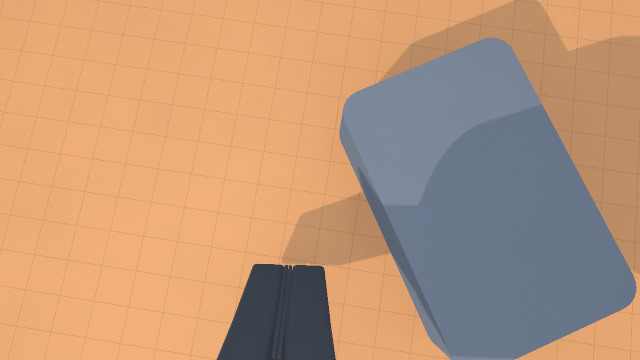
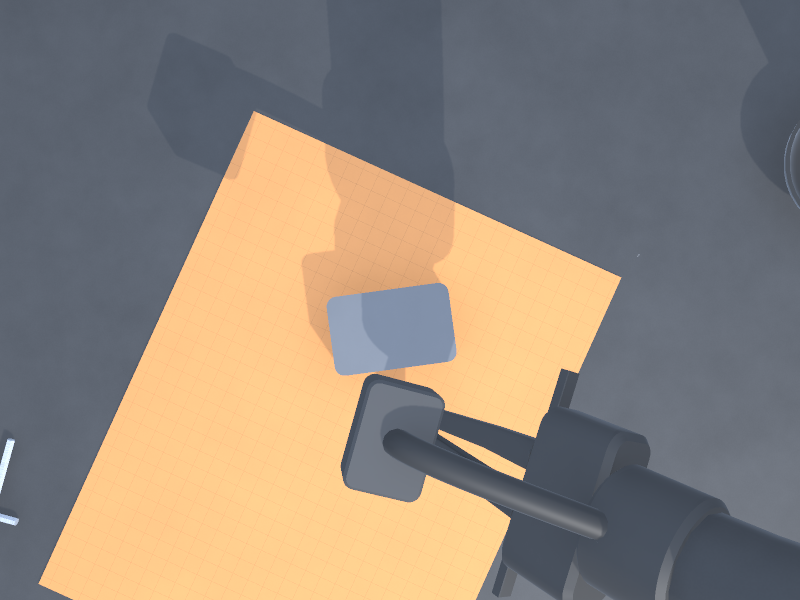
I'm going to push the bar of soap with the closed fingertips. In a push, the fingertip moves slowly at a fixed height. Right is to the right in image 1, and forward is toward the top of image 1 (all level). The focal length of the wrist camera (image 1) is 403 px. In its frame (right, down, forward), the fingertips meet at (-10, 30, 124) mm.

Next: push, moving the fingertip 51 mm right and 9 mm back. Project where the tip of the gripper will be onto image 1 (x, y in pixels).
(456, 310)

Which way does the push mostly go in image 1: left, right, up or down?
right

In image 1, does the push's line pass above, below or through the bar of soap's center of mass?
Below it

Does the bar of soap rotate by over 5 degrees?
Yes
